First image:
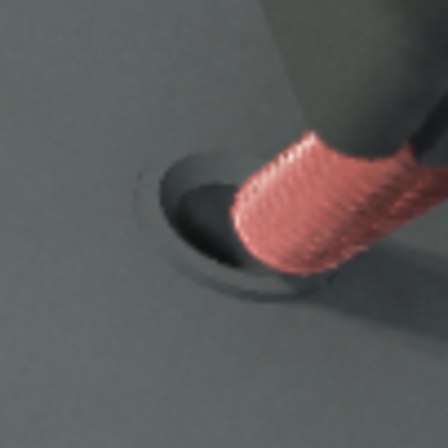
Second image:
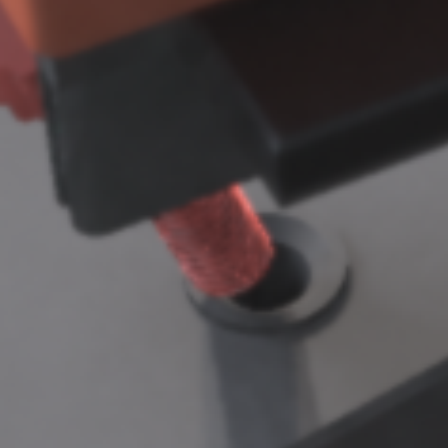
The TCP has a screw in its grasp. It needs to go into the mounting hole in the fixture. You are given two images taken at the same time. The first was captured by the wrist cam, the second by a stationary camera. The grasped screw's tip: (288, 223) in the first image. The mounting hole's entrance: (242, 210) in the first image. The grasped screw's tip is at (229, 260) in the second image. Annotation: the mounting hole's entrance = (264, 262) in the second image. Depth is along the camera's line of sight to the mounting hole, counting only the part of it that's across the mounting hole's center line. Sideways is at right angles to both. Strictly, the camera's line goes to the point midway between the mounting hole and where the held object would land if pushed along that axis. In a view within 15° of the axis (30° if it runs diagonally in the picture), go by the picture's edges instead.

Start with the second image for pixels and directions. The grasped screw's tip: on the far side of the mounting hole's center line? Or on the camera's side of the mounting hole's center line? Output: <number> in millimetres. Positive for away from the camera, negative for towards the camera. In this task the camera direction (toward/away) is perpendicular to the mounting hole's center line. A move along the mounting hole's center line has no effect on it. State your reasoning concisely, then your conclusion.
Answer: The second image: tip at (229, 260), mounting hole at (264, 262)
The first image: tip at (288, 223), mounting hole at (242, 210)
Let g be the gap along the axis, d the offset away from the second image's camera, and s the offset to the right in the second image
s ≈ -3.0 mm
In the second image it looks 0.5 mm out along the axis: 0.65 g + 0.76 d + 0.01 s = 0.5
In the first image it looks 0.7 mm out along the axis: 0.7 g - 0.17 d + 0.69 s = 0.7
Solving: g = 3.4 mm, d = -2.2 mm
=> -2.2
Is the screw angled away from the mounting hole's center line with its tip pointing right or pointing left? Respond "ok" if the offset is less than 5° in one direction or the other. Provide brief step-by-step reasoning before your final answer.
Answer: Tip at (229, 260)
10 mm back along its center line: (192, 200)
If it were straight, that would be at (222, 184)
The difference has a component of 31.2 px left
At about 11.75 px/mm, that's 31.2 / 11.75 = 2.7 mm
Its upper end leans asin(2.7 / 10) = 16° that way, so its tip points right
=> right
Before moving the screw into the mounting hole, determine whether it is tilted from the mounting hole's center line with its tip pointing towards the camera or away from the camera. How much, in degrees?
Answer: 7° away
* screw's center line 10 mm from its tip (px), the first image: (366, 171)
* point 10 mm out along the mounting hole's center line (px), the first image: (299, 123)
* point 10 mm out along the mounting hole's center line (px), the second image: (258, 188)
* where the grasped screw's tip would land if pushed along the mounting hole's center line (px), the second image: (232, 284)
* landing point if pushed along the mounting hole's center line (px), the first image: (269, 251)
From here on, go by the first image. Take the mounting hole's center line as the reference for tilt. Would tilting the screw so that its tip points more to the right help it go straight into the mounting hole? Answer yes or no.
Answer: yes
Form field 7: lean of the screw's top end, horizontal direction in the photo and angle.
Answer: Right, 10°
